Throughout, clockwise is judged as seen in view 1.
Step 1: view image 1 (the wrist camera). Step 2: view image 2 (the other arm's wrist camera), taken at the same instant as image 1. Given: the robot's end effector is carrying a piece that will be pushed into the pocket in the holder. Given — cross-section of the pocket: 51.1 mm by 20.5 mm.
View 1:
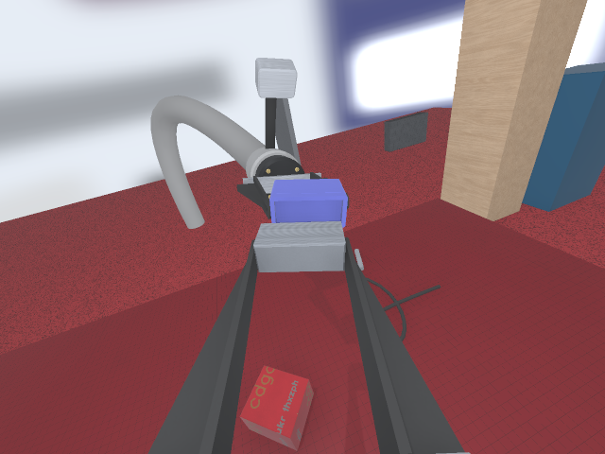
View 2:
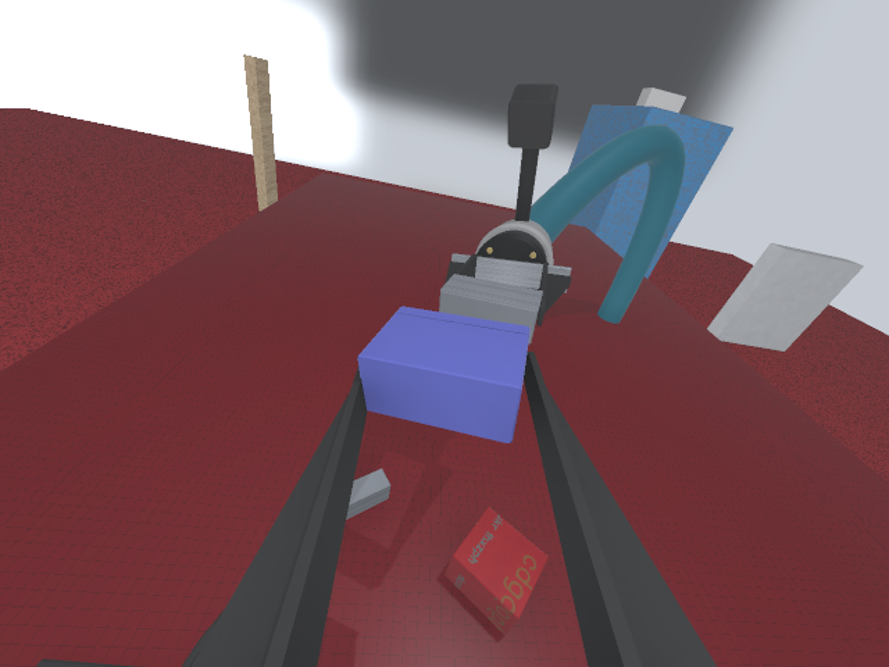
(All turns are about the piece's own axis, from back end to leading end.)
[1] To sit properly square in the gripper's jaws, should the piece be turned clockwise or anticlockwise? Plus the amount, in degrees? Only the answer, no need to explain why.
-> 2° clockwise
